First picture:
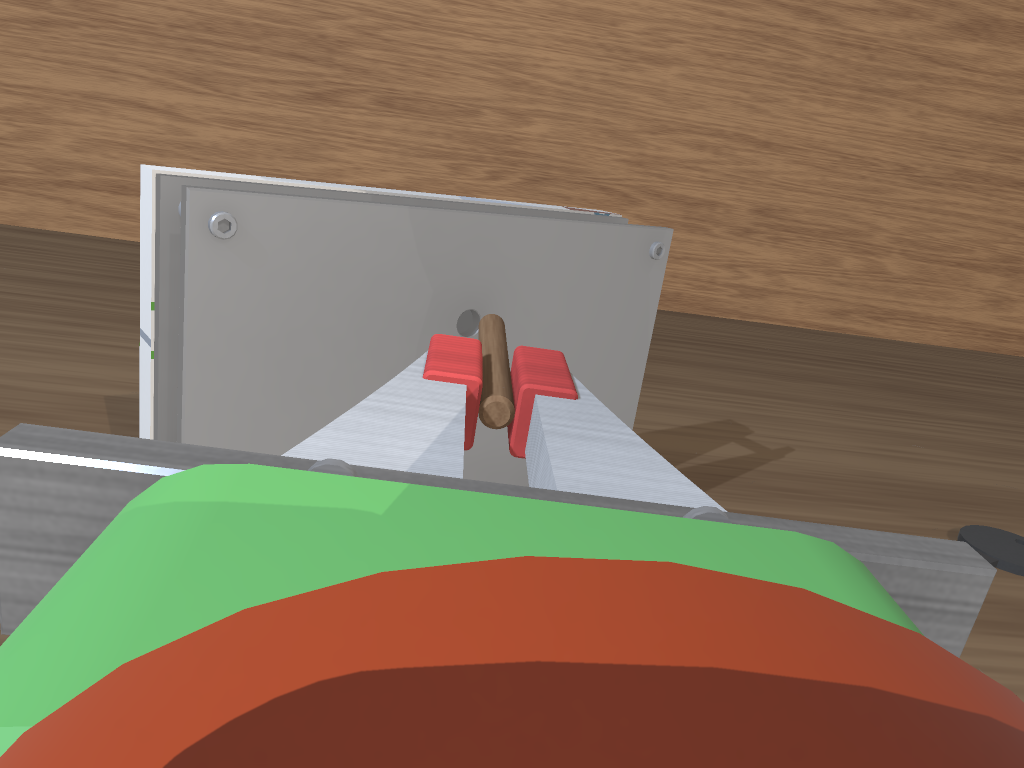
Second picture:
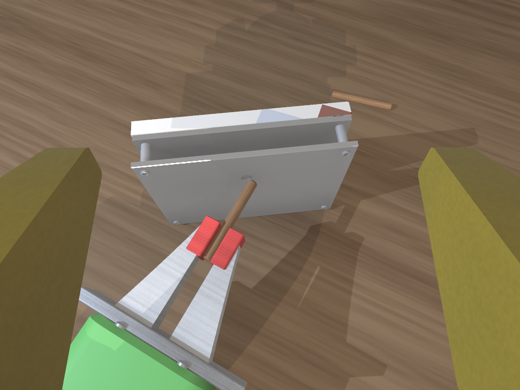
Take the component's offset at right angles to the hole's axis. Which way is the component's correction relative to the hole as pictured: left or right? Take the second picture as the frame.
Left
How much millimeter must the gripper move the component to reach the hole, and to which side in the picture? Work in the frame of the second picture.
4 mm to the left
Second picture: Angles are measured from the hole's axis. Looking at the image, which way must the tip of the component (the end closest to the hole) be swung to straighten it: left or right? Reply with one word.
left
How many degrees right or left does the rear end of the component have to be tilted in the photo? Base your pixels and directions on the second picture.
34° right.
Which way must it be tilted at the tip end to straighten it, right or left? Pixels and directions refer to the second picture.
left
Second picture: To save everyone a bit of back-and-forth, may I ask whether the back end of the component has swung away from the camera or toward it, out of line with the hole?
Away
